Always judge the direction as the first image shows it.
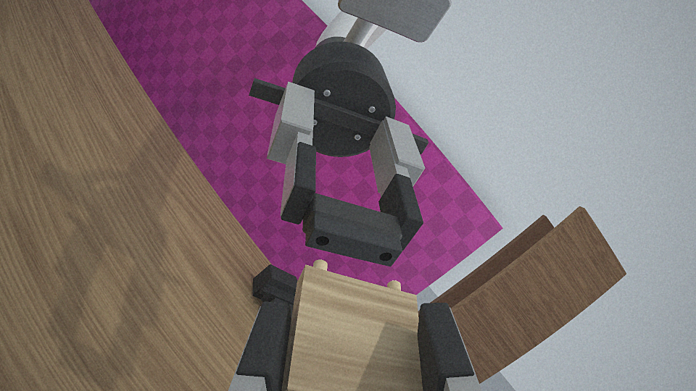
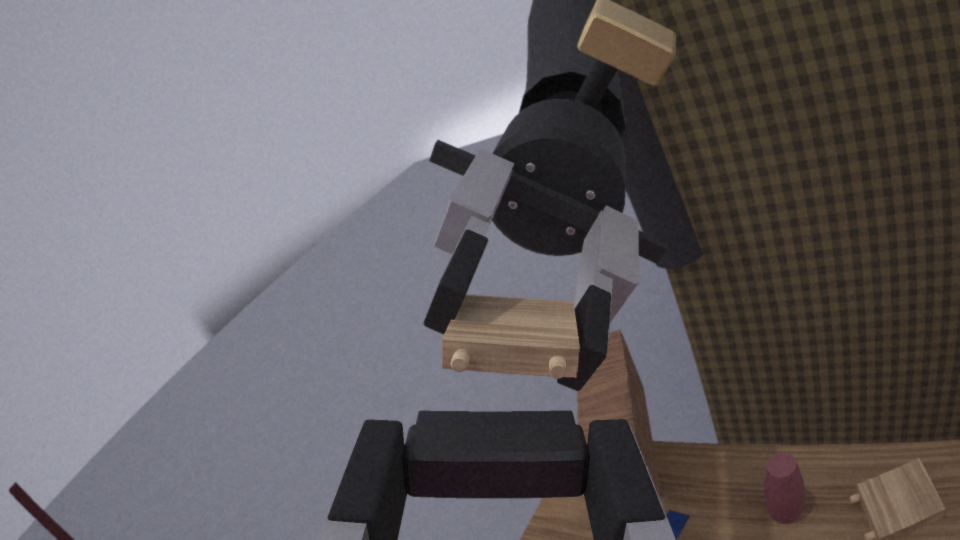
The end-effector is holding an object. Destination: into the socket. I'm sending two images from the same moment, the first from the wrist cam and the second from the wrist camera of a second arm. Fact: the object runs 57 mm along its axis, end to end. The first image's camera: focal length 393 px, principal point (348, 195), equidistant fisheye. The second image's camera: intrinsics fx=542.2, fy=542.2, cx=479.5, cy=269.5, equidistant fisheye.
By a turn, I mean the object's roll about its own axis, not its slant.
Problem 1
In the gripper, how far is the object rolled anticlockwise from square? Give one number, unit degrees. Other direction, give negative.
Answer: -22
